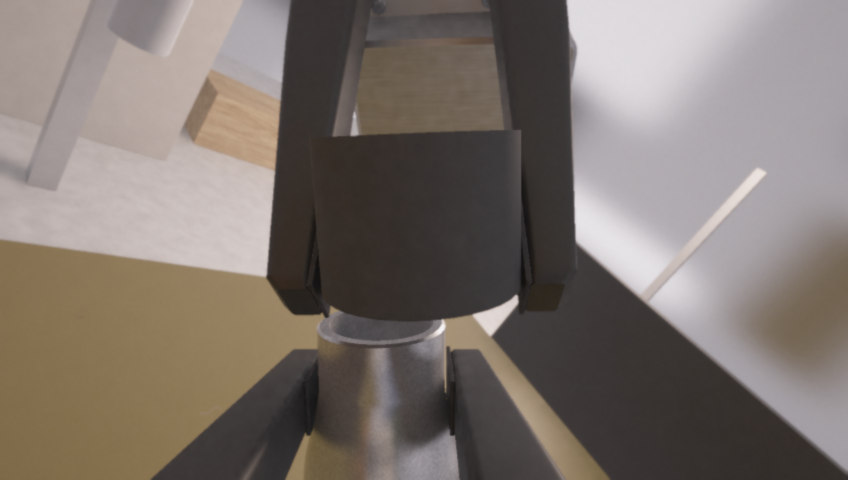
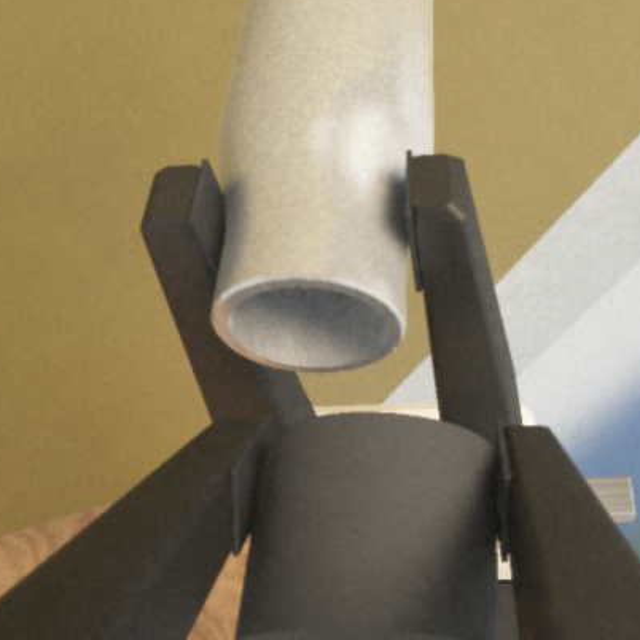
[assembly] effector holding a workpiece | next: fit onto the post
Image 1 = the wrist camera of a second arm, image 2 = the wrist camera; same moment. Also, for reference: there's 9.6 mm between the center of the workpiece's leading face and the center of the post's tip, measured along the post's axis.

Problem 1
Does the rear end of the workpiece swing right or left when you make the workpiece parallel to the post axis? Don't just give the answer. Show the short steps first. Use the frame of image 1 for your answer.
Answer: Leading end at (421, 286)
20 mm back along its center line: (415, 139)
If it were straight, that would be at (421, 139)
The difference has a component of 6.1 px left
At about 7.59 px/mm, that's 6.1 / 7.59 = 0.8 mm
Its rear end leans asin(0.8 / 20) = 2° that way, so its leading end points right
Answer: Right
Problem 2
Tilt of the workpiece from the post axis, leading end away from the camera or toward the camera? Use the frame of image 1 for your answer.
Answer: Away
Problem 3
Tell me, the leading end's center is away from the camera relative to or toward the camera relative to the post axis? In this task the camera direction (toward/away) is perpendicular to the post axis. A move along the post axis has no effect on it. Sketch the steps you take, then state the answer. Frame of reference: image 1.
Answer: Image 1: leading end at (421, 286), post at (381, 321)
Image 2: leading end at (381, 454), post at (309, 330)
Let g be the gap along the axis, d the offset away from image 1's camera, and s the offset to the right in image 1
s ≈ 6.1 mm
In image 1 it looks 4.7 mm out along the axis: 0.95 g + 0.32 d - 0.01 s = 4.7
In image 2 it looks 13.8 mm out along the axis: 0.87 g - 0.48 d - 0.15 s = 13.8
Solving: g = 9.5 mm, d = -13.4 mm
Answer: Toward
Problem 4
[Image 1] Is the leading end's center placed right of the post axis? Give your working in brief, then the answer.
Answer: Leading end at (421, 286), post at (381, 321)
Gap along the axis ≈ 9.6 mm
Pushed straight on, it lands at (421, 351)
Its miss has a component of 39.5 px right
Scale that way ≈ 6.43 px/mm
Offset = 39.5 / 6.43 = 6.1 mm
Answer: Yes
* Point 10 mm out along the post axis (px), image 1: (380, 263)
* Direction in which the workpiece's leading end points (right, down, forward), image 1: [0.04, 0.98, 0.20]
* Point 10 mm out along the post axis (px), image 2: (300, 413)
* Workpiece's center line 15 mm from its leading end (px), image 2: (372, 590)
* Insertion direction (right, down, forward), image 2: [-0.02, -0.81, 0.58]
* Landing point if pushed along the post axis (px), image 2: (384, 381)
